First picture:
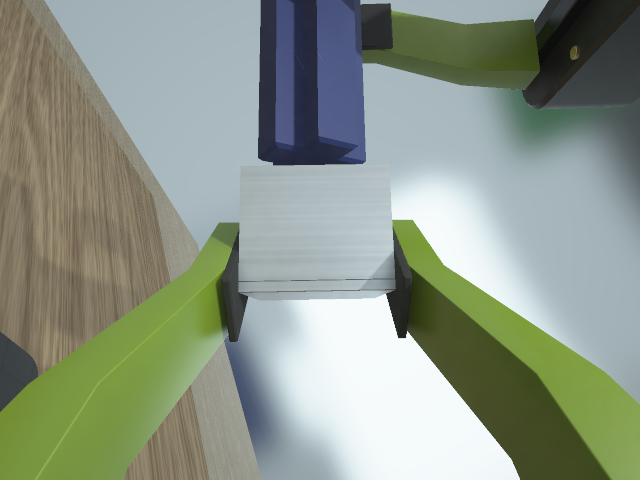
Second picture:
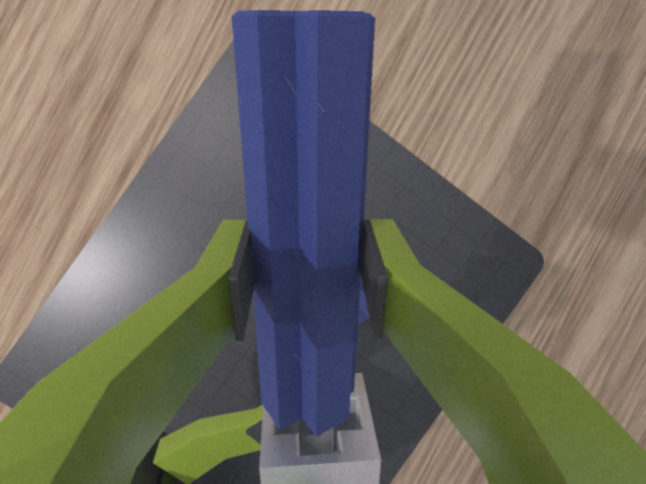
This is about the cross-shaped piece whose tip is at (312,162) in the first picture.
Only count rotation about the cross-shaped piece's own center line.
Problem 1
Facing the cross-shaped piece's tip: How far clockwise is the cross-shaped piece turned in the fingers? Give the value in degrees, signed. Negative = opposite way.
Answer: 31.5
